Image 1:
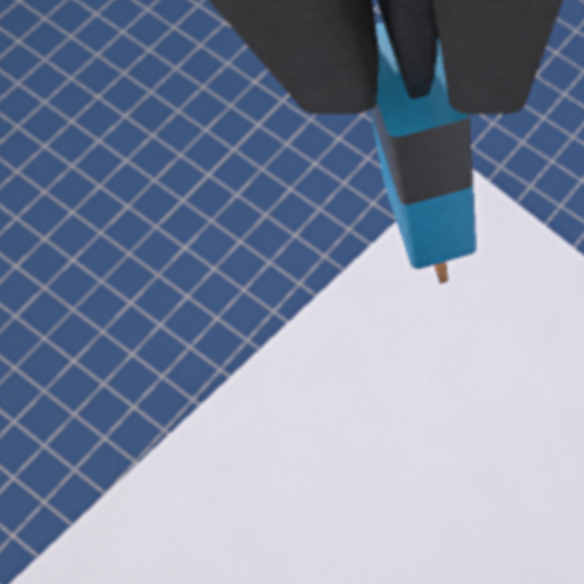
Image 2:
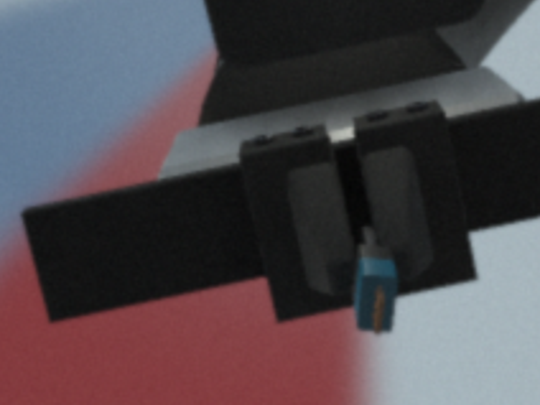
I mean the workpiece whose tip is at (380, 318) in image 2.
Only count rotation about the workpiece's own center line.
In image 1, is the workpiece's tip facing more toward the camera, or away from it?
away
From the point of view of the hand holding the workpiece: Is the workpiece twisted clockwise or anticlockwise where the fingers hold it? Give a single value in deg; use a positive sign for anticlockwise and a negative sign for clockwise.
18
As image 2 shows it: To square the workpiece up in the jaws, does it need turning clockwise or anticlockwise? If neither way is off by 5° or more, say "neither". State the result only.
anticlockwise
